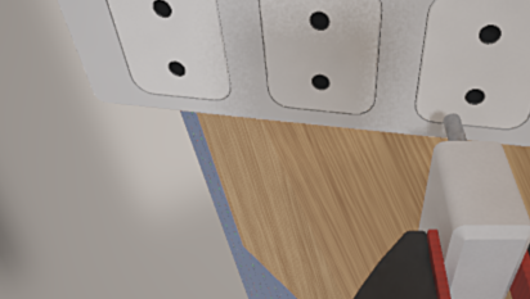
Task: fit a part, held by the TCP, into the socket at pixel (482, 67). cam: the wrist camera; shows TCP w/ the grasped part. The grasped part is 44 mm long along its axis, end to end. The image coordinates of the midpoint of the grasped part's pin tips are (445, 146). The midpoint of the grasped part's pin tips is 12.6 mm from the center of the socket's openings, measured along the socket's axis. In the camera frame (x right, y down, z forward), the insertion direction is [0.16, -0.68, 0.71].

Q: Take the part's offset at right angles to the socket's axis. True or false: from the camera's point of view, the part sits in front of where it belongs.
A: False
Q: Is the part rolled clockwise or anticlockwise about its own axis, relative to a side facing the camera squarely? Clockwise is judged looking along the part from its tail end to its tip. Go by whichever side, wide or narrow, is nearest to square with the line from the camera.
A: Clockwise
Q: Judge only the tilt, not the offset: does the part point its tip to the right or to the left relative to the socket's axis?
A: Left
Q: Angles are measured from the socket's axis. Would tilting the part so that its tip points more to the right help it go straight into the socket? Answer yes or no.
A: yes
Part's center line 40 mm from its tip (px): (476, 268)
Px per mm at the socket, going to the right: 4.0
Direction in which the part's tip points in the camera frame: [0.00, -0.69, 0.72]
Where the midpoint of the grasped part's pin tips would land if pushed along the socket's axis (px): (445, 118)
